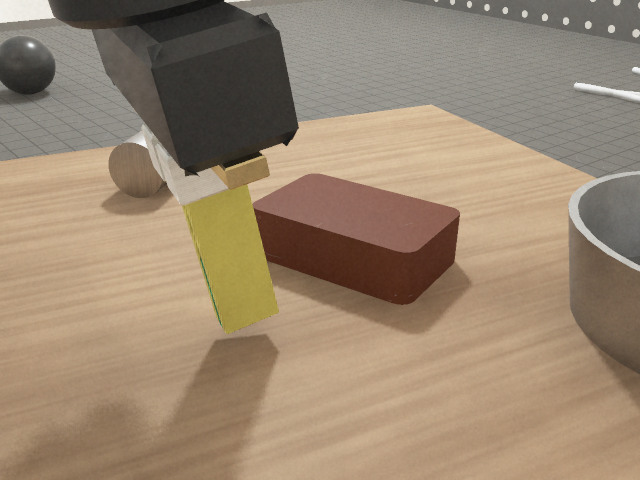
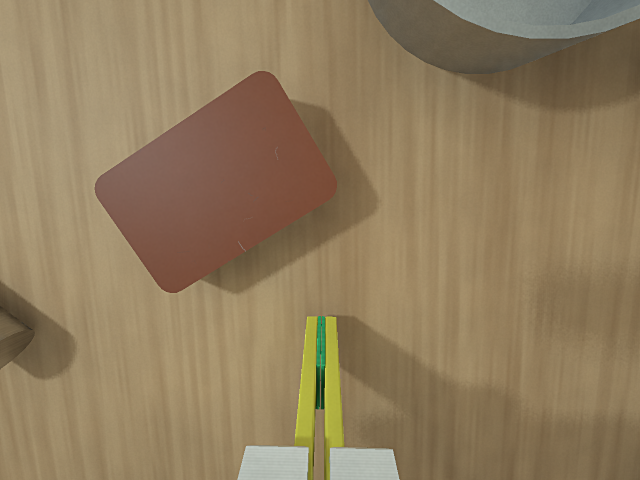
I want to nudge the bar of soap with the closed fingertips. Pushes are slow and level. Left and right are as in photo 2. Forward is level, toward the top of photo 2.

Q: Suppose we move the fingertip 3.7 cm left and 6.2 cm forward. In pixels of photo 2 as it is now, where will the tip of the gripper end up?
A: (232, 194)

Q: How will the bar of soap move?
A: It slides along with almost no turn.
